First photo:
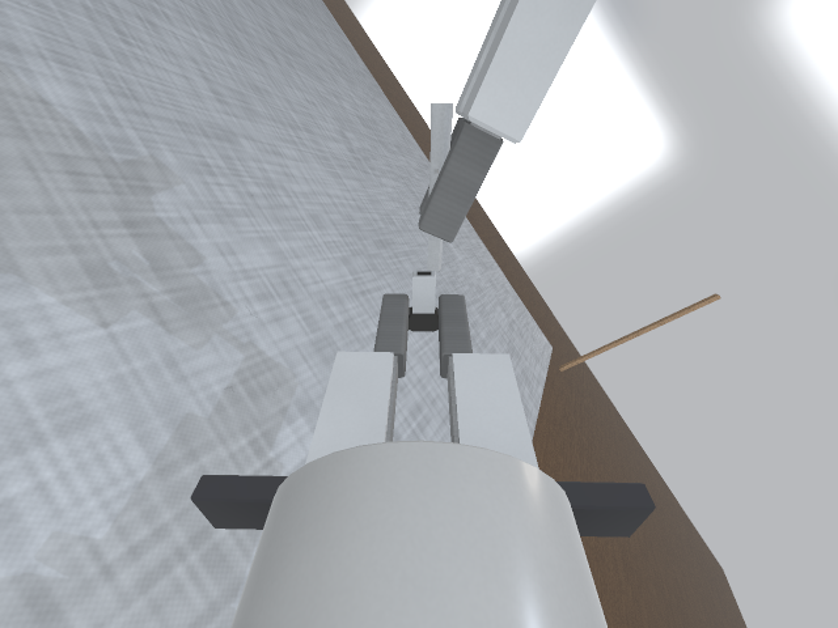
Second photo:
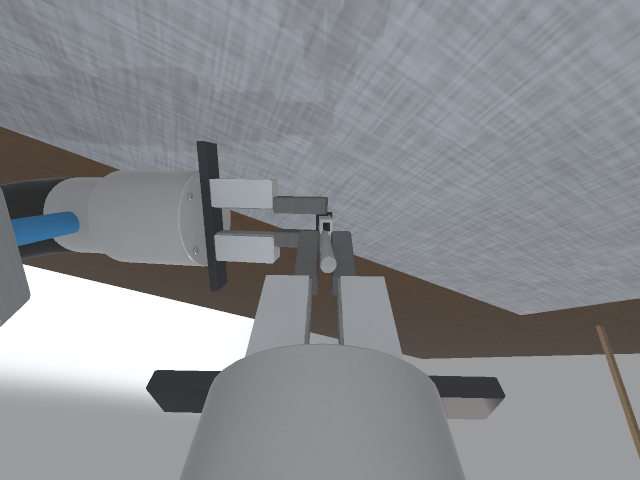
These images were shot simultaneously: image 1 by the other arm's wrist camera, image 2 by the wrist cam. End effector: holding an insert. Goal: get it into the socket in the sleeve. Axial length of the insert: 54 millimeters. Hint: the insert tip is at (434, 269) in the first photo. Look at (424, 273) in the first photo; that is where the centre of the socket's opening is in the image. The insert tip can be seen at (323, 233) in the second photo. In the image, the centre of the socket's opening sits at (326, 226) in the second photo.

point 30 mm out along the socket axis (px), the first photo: (425, 192)
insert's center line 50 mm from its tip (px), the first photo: (441, 119)
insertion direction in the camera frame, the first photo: [-0.01, 0.89, 0.45]
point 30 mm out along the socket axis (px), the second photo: (331, 238)
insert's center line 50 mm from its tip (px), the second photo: (327, 261)
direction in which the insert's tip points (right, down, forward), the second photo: [-0.02, -0.25, 0.97]
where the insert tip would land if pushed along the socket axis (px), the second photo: (323, 233)
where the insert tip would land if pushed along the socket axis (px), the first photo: (434, 275)
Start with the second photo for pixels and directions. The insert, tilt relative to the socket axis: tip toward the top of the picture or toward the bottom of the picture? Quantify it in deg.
up, 1°
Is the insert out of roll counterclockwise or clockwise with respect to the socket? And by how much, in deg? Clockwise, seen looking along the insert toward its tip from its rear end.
Unclear from this view: probably between 48° clockwise and 16° clockwise. I'd look again from closer, or from another side.
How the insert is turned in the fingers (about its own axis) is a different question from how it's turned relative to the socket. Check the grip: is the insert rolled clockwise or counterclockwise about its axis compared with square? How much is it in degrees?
Unclear from this view: probably between 41° clockwise and 9° clockwise. A closer look or another angle would help.
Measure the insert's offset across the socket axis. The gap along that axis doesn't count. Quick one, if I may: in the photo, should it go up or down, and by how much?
Up, 3.8 mm
